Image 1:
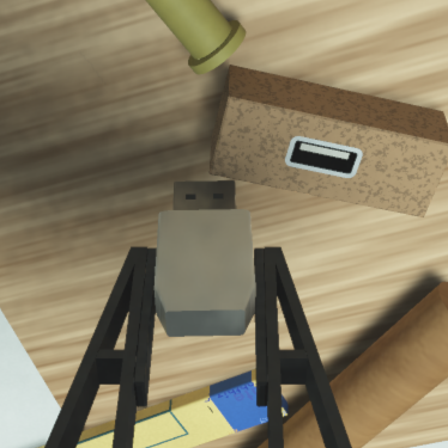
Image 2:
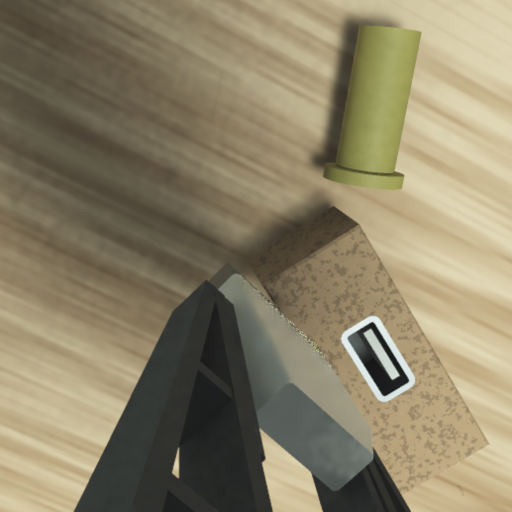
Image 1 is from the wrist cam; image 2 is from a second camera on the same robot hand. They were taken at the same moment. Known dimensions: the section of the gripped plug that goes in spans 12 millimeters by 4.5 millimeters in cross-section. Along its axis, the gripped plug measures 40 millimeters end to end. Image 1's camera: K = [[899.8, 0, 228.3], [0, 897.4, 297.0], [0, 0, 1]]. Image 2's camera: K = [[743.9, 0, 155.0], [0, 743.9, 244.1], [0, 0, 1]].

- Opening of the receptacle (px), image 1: (323, 157)
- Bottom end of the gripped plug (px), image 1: (204, 189)
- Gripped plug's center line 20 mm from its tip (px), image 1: (205, 250)
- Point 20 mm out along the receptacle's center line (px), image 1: (331, 215)
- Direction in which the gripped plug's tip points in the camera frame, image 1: [-0.02, -0.65, 0.76]
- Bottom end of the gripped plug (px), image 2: (244, 297)
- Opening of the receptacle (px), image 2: (378, 359)
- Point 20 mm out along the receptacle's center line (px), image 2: (430, 420)
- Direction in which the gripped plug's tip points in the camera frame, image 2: [-0.06, -0.29, 0.96]
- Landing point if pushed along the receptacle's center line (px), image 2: (243, 296)
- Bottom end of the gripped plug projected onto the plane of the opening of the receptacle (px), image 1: (204, 188)
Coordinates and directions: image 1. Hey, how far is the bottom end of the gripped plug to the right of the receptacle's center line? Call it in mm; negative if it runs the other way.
-23.4
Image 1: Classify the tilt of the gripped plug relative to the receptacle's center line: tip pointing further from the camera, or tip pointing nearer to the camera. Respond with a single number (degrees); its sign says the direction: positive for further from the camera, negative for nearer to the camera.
-1
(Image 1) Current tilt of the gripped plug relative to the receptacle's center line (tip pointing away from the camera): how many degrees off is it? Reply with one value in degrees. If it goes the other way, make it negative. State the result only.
-1
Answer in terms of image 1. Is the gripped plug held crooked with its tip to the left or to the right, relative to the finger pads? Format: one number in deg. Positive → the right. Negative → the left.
-2
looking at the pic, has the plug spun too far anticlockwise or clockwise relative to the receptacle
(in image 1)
anticlockwise
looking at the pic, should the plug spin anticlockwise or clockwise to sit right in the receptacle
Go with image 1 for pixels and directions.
clockwise
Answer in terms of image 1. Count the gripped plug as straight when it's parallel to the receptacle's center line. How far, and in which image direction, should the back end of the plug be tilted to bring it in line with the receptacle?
2° to the left
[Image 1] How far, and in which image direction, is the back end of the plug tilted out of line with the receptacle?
2° to the right
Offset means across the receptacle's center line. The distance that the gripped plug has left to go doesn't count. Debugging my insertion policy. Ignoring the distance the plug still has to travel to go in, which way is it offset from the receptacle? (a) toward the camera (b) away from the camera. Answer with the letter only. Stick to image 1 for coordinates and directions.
b
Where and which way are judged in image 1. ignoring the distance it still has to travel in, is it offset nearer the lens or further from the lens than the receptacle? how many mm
further from the lens, 6.1 mm
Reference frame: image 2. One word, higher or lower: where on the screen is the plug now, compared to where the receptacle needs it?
higher
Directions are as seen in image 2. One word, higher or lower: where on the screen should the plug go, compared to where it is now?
lower
